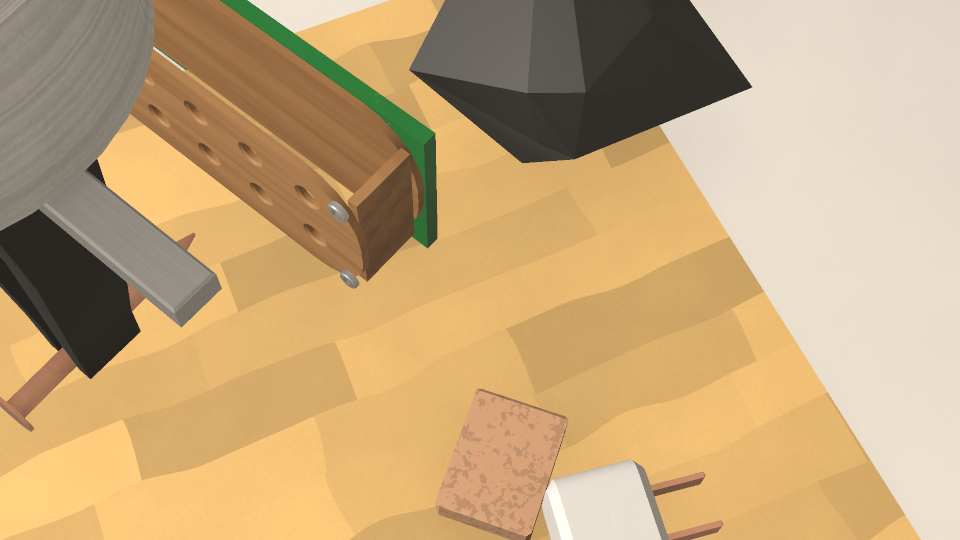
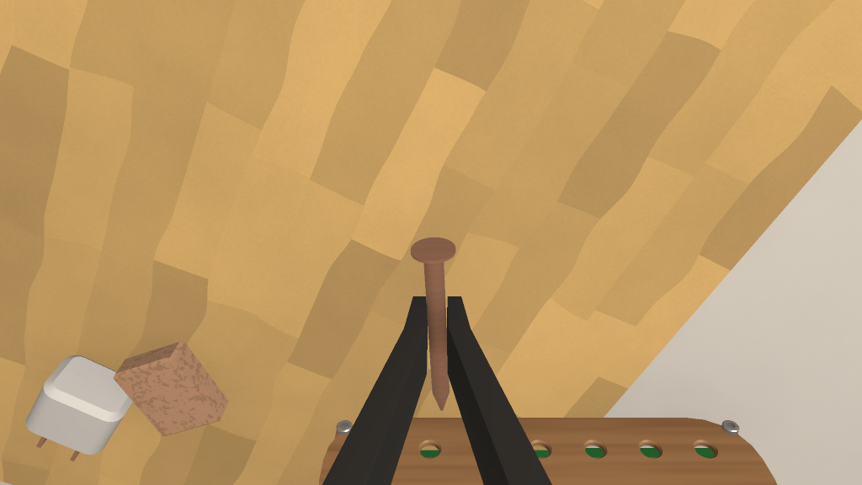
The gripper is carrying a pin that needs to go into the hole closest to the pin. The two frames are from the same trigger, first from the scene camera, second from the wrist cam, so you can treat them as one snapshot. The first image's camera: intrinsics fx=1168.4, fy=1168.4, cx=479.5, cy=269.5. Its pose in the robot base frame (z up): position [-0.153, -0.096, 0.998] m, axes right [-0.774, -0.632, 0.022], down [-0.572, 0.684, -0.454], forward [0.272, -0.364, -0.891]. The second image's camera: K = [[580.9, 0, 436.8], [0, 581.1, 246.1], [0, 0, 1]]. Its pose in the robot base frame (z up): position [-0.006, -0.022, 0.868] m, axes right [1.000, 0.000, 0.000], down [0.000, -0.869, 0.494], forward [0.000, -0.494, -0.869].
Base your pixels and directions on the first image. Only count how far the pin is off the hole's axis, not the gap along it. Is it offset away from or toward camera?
Away
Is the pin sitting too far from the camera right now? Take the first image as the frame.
Yes
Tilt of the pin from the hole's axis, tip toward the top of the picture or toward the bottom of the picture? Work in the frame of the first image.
up
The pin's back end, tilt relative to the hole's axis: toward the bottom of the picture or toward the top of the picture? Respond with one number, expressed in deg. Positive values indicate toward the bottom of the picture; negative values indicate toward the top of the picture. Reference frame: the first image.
2
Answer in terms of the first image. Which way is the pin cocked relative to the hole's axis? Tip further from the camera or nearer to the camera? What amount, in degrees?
further, 2 degrees
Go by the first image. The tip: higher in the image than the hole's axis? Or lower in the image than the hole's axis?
higher
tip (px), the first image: (194, 233)
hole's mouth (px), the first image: (261, 194)
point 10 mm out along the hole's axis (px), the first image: (235, 218)
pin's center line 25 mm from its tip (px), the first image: (126, 300)
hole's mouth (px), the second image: (429, 448)
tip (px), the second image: (441, 410)
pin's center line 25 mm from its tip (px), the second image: (438, 354)
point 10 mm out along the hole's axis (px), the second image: (429, 429)
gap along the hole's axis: 20.6 mm
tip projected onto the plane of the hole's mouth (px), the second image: (441, 452)
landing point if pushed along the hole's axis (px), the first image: (249, 182)
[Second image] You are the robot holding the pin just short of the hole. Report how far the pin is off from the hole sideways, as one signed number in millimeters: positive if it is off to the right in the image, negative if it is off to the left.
+4.2 mm
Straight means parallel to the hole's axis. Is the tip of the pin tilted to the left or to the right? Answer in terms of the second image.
The tip is tilted to the right.
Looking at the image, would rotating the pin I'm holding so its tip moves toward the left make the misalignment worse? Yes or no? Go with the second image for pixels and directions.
No
